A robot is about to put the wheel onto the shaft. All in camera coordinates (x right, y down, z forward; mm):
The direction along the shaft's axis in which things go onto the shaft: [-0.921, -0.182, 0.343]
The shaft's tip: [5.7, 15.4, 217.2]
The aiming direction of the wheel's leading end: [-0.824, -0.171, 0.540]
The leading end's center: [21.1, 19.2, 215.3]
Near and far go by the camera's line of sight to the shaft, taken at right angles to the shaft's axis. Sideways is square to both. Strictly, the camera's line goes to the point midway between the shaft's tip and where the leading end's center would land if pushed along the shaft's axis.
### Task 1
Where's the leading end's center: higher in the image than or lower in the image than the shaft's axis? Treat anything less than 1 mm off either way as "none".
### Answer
none
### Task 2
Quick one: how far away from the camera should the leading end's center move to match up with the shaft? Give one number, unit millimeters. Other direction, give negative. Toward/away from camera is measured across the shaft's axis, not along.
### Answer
-3.6
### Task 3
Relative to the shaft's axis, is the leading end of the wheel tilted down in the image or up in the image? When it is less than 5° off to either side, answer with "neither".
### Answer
neither
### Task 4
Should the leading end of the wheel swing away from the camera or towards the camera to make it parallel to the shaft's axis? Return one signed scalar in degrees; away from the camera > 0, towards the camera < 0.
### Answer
-13
